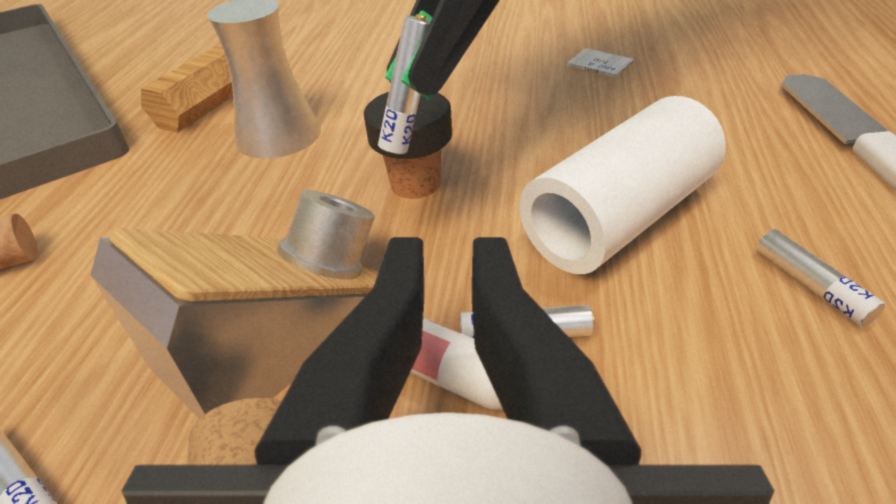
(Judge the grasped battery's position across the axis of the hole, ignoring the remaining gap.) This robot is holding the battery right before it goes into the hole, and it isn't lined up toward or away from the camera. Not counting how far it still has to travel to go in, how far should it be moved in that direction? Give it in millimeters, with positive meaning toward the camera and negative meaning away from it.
+3.7 mm
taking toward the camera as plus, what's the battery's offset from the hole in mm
-3.7 mm
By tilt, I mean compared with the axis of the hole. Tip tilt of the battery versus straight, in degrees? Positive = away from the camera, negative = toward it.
+13°
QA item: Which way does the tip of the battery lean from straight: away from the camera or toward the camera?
The tip leans 13° away from the camera.
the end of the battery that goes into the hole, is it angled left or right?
right
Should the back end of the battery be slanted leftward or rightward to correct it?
It should be slanted rightward.
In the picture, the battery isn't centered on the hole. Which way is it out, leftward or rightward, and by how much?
Rightward, 11.5 mm
